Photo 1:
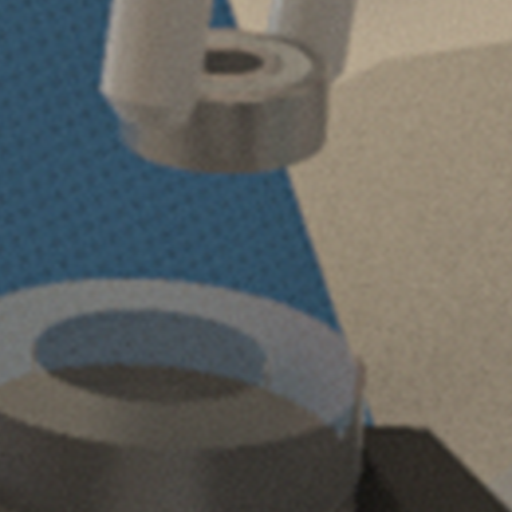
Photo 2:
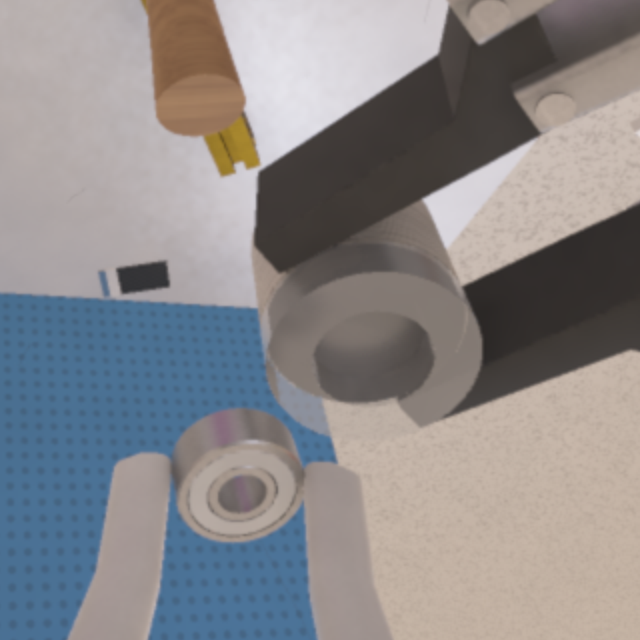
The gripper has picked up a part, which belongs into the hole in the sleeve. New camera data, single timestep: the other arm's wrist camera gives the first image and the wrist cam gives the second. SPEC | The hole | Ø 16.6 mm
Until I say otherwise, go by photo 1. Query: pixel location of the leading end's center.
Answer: [222, 131]
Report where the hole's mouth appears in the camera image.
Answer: [150, 352]
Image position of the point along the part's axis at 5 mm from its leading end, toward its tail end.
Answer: [223, 73]
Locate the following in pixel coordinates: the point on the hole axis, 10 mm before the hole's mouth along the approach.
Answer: [155, 217]
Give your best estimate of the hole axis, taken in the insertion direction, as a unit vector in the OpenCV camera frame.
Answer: [0.00, 0.97, 0.25]
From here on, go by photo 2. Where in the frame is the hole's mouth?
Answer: [373, 360]
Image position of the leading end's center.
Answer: [233, 459]
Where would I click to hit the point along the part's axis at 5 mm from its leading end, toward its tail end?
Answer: [240, 488]
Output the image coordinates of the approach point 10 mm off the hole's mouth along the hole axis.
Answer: [387, 414]
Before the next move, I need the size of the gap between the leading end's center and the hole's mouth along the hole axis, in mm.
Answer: 11.0 mm
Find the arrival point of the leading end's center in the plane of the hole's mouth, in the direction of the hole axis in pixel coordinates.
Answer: [228, 398]
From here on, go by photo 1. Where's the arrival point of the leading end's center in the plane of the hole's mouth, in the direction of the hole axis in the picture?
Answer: [215, 260]
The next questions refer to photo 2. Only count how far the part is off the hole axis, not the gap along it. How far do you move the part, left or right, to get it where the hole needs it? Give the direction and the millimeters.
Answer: 20.4 mm right
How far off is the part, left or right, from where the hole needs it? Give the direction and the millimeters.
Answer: 20.4 mm left
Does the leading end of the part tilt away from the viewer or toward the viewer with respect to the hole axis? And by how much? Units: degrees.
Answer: away, 2°
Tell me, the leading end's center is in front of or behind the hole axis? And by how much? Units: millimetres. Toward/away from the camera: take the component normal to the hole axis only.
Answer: behind, 3.0 mm
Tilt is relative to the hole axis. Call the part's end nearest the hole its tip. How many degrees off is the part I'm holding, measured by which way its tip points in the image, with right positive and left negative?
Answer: -8°
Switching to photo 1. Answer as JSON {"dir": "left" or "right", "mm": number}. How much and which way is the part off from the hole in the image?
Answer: {"dir": "right", "mm": 4.5}
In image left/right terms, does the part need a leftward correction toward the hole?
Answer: Yes
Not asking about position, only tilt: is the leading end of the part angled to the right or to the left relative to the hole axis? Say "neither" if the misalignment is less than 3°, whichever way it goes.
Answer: neither
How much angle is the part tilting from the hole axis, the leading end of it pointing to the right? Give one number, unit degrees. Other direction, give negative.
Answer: 1
